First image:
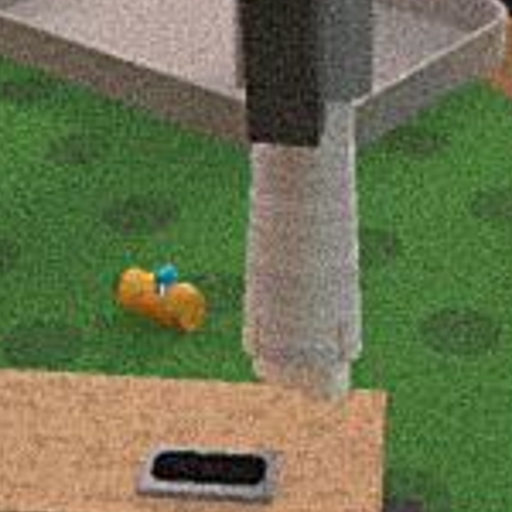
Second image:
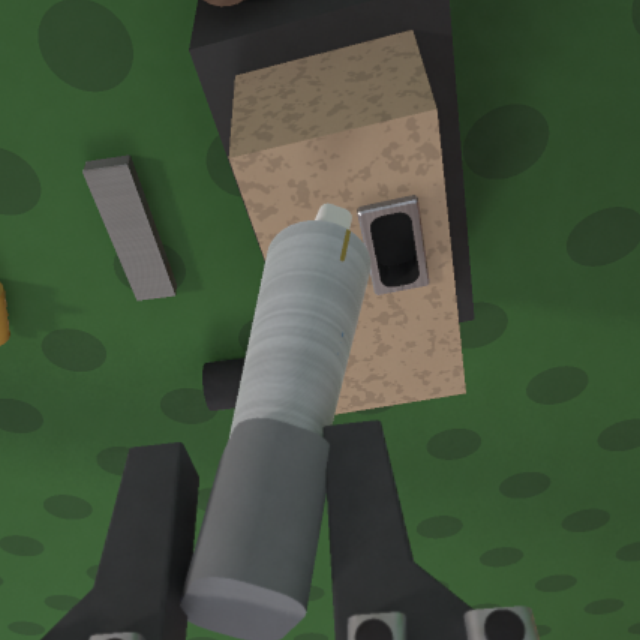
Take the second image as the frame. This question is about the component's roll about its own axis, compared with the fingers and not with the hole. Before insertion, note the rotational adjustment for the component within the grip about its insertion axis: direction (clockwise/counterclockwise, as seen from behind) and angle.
Counterclockwise, 26°
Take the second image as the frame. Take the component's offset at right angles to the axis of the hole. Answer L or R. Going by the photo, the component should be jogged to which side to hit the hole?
R
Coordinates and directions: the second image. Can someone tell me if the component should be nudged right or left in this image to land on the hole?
It should be nudged right.
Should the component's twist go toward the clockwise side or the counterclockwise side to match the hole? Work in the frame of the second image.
counterclockwise
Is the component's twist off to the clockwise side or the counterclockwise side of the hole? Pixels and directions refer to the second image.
clockwise
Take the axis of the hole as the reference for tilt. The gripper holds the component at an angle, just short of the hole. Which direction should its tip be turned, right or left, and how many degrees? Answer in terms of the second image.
Left, 12 degrees
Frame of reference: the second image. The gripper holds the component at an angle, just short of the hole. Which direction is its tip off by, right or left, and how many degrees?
Right, 12 degrees
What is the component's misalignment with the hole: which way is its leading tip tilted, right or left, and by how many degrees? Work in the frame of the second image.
Right, 12 degrees
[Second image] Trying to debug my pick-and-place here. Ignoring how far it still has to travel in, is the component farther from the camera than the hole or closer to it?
Closer
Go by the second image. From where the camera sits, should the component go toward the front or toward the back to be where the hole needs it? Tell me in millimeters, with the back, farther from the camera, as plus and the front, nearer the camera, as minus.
+15.1 mm
